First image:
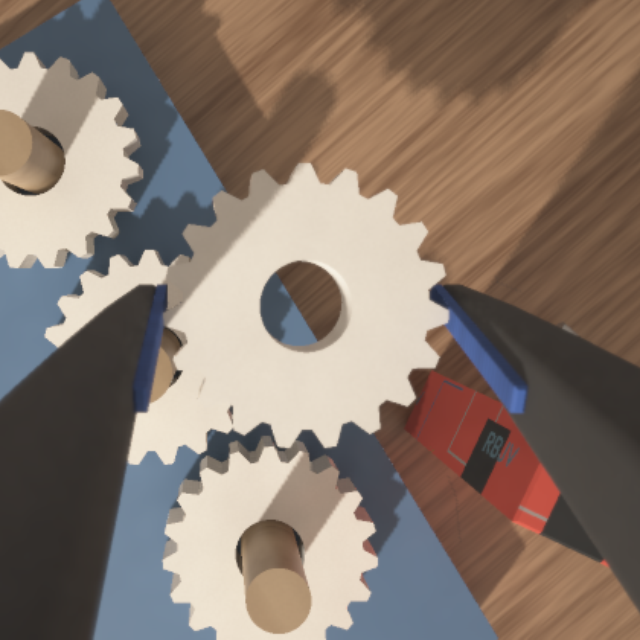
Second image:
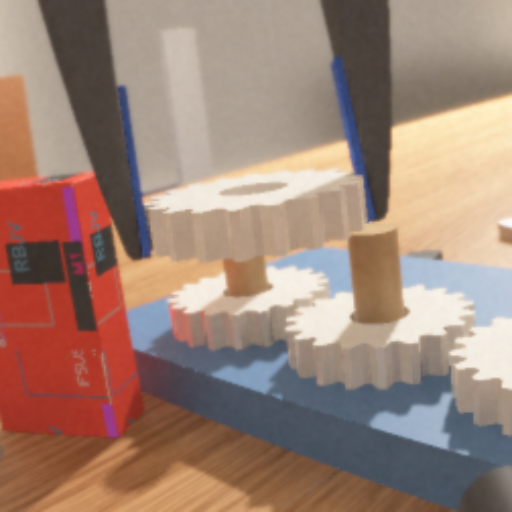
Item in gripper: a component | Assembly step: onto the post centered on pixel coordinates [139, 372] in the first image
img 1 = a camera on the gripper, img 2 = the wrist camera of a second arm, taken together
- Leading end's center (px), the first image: [299, 303]
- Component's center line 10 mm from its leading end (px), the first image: [305, 305]
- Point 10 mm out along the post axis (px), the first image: [133, 379]
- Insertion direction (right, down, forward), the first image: [0.00, 0.00, 1.00]
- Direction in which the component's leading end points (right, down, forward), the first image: [0.00, 0.00, 1.00]
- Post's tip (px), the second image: [371, 228]
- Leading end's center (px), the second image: [258, 234]
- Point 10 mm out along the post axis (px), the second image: [367, 192]
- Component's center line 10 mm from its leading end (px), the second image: [253, 193]
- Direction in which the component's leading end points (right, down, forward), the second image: [0.13, 0.98, 0.16]
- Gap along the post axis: 6.6 mm
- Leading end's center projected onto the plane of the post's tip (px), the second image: [262, 260]
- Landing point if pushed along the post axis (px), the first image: [295, 301]
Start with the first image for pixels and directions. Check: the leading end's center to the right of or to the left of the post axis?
Right
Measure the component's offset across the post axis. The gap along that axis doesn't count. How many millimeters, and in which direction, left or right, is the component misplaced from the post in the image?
32.6 mm, right
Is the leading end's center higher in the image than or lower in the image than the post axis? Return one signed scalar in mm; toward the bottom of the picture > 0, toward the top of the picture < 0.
-14.7
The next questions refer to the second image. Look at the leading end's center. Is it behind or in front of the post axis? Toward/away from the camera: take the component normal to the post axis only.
In front
